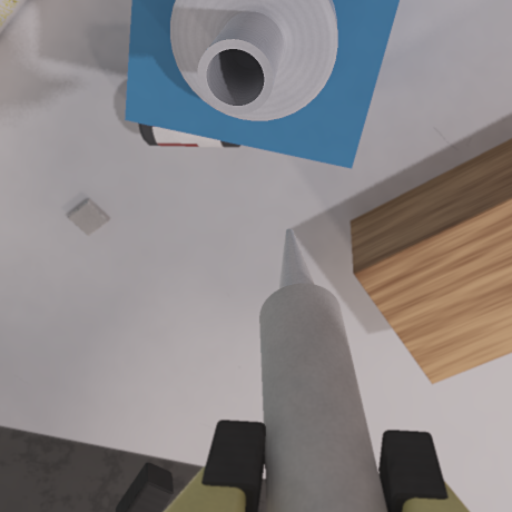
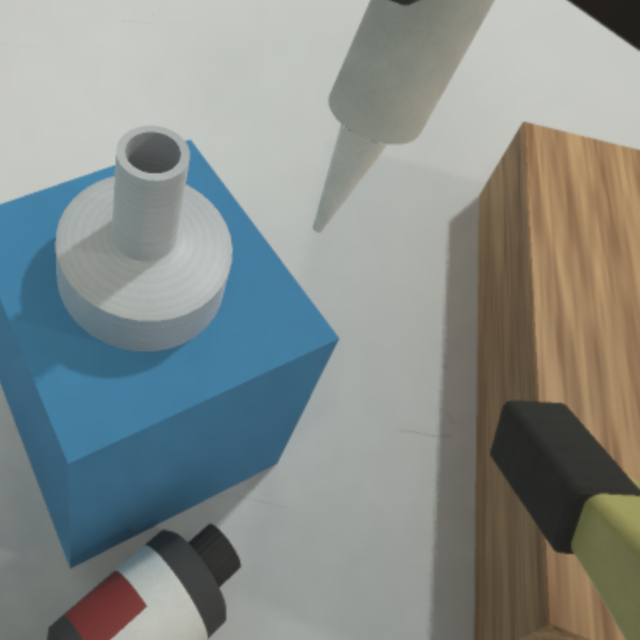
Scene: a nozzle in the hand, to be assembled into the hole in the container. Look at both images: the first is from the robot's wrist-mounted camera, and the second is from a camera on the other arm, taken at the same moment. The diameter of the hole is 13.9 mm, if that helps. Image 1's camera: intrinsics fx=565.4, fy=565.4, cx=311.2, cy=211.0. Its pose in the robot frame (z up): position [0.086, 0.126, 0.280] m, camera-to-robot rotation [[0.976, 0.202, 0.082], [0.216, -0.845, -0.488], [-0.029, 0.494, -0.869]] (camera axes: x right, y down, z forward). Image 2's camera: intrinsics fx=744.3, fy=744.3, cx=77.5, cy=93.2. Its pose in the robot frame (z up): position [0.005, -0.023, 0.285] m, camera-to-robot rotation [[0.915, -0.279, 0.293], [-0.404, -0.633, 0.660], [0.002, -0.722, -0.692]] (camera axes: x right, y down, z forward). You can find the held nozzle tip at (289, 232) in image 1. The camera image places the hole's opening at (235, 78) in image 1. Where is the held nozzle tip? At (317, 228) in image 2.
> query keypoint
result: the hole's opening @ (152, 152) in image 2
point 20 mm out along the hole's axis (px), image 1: (221, 105)
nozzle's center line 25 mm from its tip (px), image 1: (296, 289)
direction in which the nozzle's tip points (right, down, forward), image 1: [-0.10, -0.50, 0.86]
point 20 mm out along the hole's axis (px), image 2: (159, 94)
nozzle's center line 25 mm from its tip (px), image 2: (357, 147)
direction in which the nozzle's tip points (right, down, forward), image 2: [-0.12, 0.76, 0.63]
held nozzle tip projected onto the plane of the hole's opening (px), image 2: (314, 238)
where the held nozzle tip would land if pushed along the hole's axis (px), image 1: (290, 225)
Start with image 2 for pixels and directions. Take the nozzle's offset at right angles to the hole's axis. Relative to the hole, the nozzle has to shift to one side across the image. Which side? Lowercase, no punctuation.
left
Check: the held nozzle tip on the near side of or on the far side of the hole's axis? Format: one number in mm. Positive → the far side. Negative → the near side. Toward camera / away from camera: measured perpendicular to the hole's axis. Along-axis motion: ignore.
-13.8
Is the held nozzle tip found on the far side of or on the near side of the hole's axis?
near side
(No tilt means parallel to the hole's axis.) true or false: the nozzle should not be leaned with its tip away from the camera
false
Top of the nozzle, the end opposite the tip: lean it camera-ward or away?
Camera-ward
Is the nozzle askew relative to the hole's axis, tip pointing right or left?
left
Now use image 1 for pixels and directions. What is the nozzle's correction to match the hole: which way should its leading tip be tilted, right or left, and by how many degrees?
Right, 8 degrees
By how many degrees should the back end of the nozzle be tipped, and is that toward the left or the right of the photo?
8°, toward the left.
